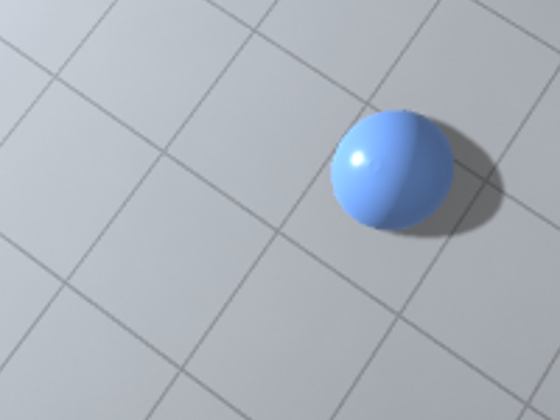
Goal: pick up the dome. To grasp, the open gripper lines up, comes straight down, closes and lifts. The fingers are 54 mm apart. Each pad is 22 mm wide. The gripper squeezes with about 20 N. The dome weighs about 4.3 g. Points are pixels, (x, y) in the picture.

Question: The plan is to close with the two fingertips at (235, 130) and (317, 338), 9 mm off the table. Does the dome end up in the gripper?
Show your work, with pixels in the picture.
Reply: Way in: clear.
Between the pads: nothing. They close 6 mm to the side of it.
Answer: No.
